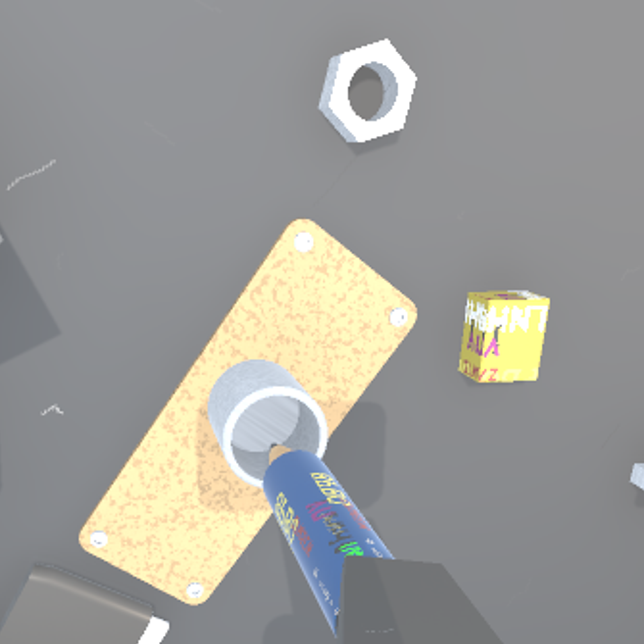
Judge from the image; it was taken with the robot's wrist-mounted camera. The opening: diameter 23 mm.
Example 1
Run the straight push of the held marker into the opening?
Yes. It's lined up and straight, so guide it straight in.
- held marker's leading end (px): (273, 445)
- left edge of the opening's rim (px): (231, 442)
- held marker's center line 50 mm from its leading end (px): (327, 532)
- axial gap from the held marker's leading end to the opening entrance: 0.0010 m
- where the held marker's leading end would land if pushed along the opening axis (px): (272, 444)
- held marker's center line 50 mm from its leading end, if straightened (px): (326, 531)
